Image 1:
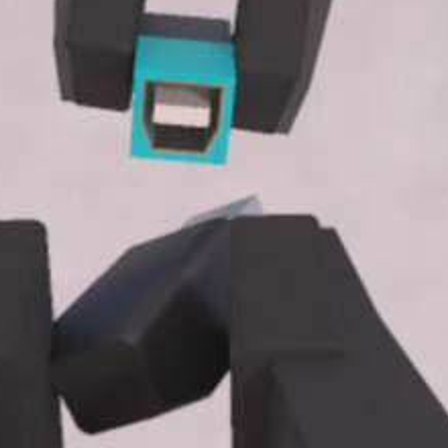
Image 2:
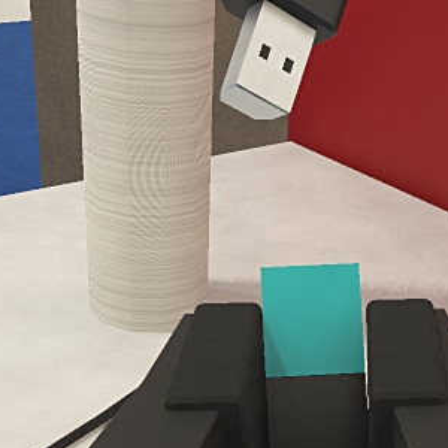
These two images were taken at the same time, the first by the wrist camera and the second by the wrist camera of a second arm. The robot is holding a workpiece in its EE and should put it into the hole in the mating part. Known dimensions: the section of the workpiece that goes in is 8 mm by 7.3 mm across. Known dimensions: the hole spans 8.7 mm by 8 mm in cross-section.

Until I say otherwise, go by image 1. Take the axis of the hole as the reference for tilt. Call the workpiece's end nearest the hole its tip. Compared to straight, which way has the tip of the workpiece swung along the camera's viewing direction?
Away from the camera
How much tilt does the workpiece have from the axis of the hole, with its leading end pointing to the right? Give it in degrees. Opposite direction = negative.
20
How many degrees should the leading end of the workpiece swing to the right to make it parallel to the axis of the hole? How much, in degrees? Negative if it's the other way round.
-20
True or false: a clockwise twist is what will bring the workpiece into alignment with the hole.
True
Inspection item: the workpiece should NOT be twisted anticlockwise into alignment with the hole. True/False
True
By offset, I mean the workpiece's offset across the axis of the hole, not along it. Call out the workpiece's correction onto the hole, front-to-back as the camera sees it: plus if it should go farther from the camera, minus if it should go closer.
-5 mm
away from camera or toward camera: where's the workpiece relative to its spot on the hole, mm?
away from camera, 5 mm
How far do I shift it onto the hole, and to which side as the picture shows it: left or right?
6 mm to the left
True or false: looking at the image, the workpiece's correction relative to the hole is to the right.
False
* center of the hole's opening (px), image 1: [181, 117]
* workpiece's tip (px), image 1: [238, 236]
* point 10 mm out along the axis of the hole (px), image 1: [181, 148]
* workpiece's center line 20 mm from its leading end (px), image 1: [169, 315]
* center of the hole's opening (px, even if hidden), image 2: [309, 275]
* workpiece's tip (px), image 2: [249, 105]
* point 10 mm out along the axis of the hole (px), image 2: [305, 196]
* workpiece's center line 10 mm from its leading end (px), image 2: [273, 34]
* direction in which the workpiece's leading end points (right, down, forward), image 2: [-0.29, 0.95, -0.13]
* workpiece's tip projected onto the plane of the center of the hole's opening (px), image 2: [258, 285]
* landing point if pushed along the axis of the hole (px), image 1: [232, 155]
